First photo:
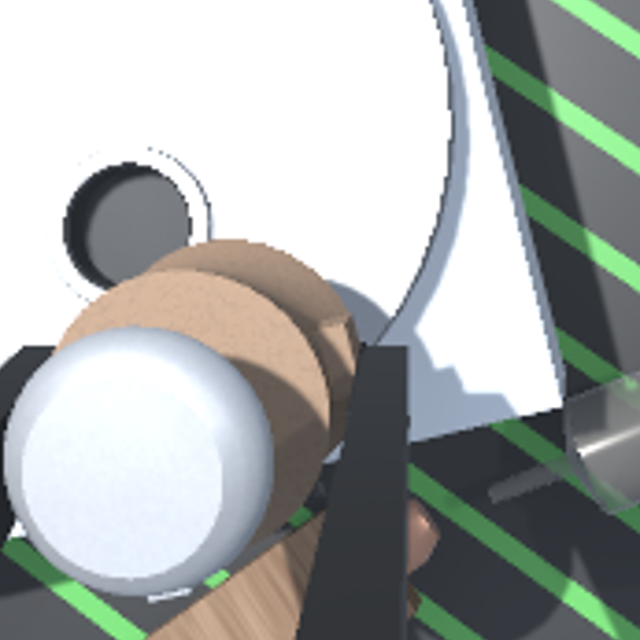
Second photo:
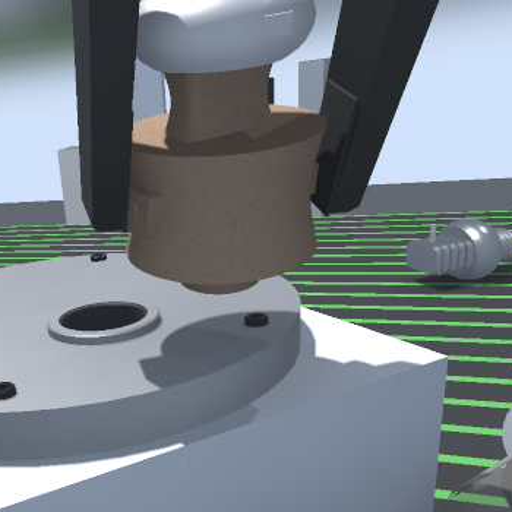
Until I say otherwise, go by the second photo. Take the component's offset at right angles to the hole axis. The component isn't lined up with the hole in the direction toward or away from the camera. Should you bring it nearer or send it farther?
Farther
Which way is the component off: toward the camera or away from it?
Toward the camera, 13 mm.
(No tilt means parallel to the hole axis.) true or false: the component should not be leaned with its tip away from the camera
true
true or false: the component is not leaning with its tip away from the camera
false
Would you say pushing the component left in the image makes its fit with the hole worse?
No
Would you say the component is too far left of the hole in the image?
No
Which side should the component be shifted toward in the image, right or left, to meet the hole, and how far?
Left, 26 mm
